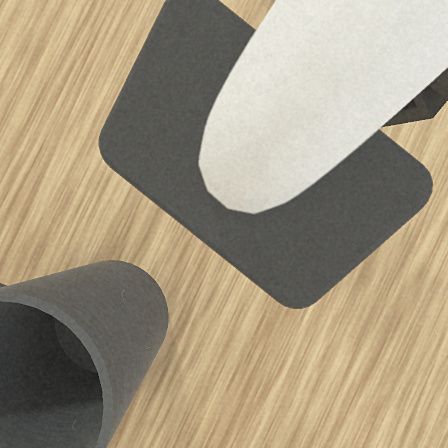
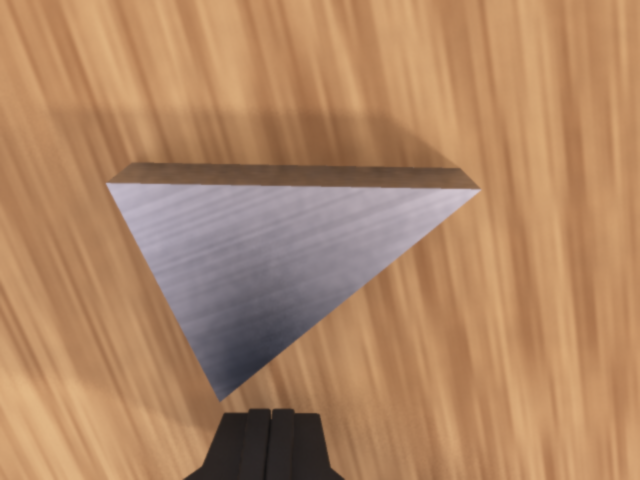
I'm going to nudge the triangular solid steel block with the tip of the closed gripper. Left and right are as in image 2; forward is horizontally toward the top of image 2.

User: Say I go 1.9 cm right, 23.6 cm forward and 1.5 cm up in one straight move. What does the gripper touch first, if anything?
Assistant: The triangular solid steel block
